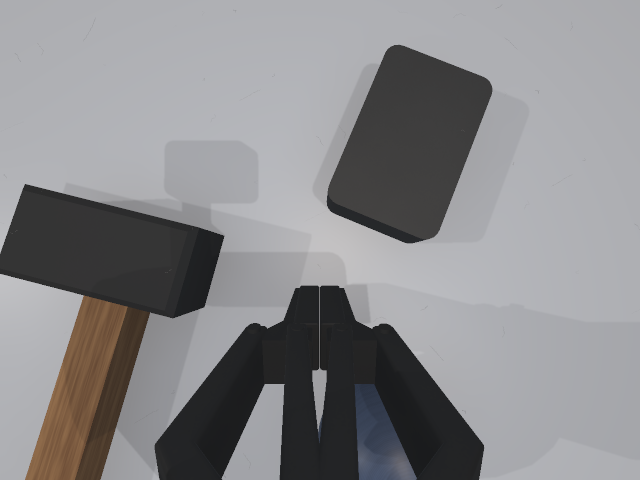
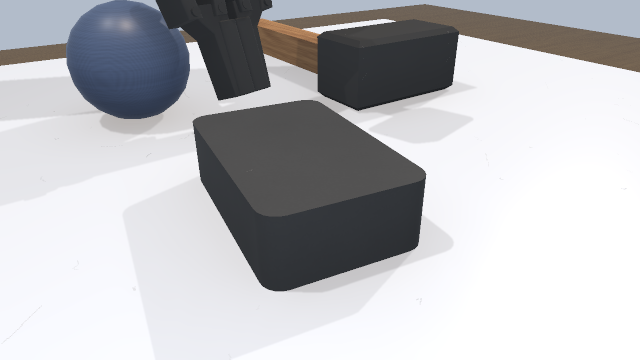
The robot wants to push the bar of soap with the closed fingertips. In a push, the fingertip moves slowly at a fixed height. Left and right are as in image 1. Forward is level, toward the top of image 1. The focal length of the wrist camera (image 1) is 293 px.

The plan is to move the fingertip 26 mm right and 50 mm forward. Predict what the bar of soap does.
It slides along with almost no turn.

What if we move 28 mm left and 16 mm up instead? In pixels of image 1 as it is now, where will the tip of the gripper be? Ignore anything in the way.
[255, 308]

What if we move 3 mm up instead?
[319, 304]

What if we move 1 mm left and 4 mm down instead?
[318, 303]
